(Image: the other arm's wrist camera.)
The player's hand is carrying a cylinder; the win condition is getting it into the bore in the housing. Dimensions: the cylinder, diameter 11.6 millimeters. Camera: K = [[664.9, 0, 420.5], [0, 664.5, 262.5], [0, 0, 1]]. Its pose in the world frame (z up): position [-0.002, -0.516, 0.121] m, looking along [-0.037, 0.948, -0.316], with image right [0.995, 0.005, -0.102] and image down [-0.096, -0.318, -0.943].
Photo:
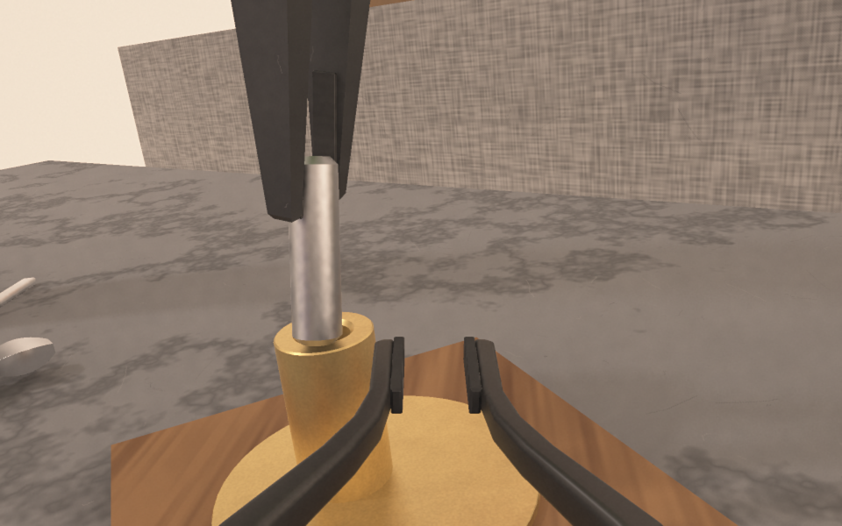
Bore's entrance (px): (323, 331)
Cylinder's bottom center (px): (317, 341)
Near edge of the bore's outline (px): (325, 341)
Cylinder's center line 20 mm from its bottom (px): (315, 257)
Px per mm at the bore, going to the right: 4.1
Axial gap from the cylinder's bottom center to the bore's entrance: 1.0 mm
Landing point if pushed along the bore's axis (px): (318, 345)
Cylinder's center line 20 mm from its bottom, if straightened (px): (304, 261)

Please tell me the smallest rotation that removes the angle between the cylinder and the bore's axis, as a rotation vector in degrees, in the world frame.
[11, -5, 0]

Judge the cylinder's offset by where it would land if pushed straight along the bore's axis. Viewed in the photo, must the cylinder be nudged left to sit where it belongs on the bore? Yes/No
No

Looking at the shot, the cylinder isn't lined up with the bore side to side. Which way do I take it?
Right

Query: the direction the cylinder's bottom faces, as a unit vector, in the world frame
[-0.09, -0.19, -0.98]

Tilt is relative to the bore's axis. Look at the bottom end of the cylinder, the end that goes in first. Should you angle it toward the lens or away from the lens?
away

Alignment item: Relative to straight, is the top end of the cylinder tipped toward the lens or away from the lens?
The top end is tipped 10° away from the lens.

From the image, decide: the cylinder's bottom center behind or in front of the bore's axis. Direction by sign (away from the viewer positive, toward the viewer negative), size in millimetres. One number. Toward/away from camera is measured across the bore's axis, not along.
-8.0

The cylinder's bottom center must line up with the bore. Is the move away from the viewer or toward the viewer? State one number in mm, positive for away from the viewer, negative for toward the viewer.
8.0

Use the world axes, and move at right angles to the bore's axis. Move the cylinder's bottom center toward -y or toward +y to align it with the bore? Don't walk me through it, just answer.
+y

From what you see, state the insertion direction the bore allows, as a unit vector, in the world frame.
[0.00, 0.00, -1.00]

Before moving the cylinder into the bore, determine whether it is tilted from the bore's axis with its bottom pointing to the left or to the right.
Left

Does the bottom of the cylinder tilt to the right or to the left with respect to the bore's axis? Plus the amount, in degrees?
7 degrees left
